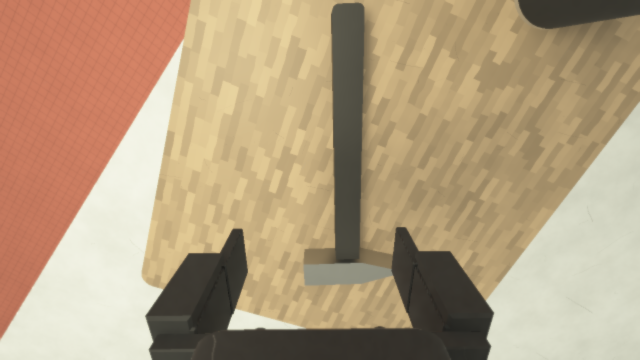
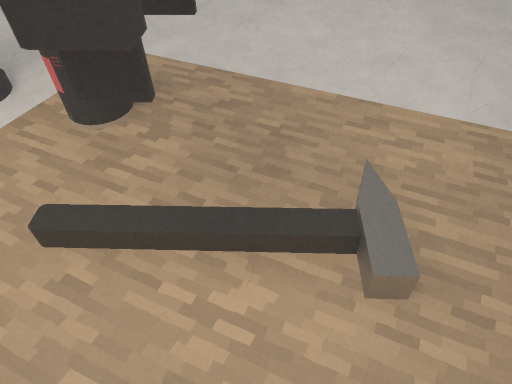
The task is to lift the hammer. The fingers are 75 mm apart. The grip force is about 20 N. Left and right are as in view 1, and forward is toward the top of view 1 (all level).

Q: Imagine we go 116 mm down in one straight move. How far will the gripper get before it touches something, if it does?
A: All the way
